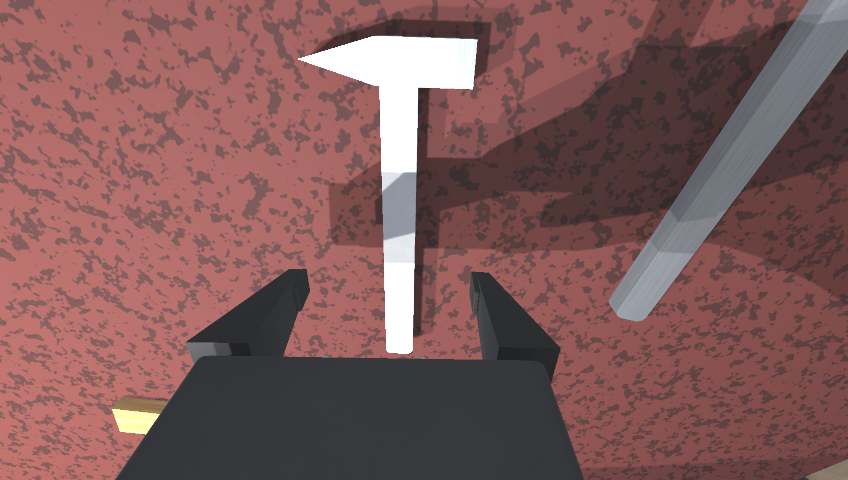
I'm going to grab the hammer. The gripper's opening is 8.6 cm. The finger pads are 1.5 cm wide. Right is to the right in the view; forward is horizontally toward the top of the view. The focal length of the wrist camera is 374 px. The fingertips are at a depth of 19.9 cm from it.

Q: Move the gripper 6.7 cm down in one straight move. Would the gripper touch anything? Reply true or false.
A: true

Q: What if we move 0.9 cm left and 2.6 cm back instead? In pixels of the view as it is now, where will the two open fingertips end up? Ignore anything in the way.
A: (299, 317) and (450, 320)

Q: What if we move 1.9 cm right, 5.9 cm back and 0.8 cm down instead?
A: (356, 349) and (492, 351)

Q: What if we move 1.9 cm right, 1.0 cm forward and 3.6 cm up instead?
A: (326, 310) and (523, 313)

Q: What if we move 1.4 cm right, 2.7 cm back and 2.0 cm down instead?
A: (346, 297) and (486, 299)

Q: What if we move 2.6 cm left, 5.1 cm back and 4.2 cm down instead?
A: (299, 304) and (422, 306)

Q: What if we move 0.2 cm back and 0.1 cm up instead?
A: (308, 283) and (470, 286)
